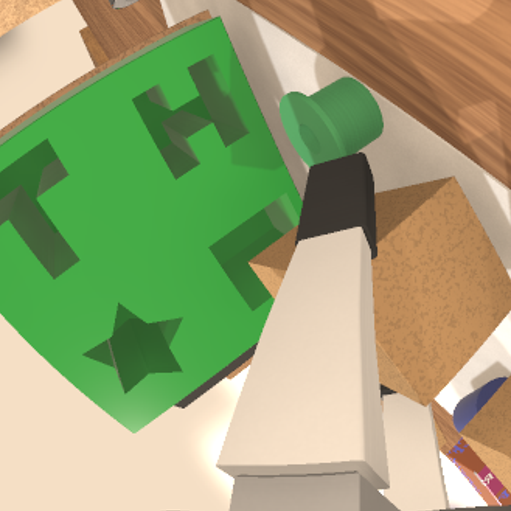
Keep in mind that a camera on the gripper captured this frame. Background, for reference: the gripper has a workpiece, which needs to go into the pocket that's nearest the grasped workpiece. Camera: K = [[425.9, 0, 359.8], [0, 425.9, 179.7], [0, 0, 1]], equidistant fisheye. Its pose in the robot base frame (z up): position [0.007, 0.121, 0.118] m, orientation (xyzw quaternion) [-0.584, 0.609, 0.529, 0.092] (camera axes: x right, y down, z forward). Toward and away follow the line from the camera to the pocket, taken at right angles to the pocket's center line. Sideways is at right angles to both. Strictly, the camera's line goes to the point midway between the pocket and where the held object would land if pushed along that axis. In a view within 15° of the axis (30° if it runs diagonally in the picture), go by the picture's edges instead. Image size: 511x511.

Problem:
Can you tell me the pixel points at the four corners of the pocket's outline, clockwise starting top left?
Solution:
x=208, y=247, x=286, y=192, x=319, y=259, x=252, y=311
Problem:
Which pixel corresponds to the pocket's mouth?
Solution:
x=268, y=254
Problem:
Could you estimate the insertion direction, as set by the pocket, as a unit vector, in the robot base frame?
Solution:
[0.00, 1.00, 0.00]
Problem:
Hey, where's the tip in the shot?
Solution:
x=316, y=272
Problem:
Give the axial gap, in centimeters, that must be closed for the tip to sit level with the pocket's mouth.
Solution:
2.84 cm
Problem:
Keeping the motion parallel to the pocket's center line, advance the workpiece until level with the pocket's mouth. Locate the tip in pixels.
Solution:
x=284, y=248
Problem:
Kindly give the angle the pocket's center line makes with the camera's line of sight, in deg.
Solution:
35.7°
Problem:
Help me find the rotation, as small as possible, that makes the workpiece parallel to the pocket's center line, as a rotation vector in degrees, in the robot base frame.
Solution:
[-2, 0, -24]
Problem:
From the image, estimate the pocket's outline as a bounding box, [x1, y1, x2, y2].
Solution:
[208, 192, 319, 311]
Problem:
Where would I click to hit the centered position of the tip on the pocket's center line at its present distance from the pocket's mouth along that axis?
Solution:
x=298, y=280
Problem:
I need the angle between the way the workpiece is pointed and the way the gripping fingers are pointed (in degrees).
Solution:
47.4°
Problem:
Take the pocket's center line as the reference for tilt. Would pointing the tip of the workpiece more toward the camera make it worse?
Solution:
No
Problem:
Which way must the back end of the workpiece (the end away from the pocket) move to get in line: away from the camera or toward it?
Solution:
Away from the camera
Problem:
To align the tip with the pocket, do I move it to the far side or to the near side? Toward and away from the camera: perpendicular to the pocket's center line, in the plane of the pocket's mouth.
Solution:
Near side
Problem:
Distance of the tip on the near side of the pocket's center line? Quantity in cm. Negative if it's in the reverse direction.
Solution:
-0.49
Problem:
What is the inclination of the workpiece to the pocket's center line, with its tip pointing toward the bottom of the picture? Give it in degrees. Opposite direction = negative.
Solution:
9.1
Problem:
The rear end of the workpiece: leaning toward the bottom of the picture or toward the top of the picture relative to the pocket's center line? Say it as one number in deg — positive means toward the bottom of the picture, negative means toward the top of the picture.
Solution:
-9.1
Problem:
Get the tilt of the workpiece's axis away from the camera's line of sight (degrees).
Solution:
22.0°
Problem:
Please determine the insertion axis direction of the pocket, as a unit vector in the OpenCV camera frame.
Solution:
[-0.61, -0.24, 0.75]
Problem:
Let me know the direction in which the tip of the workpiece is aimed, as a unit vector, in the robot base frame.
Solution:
[-0.41, 0.91, 0.04]
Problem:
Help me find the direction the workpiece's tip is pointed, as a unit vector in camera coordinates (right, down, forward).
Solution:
[-0.46, 0.13, 0.88]
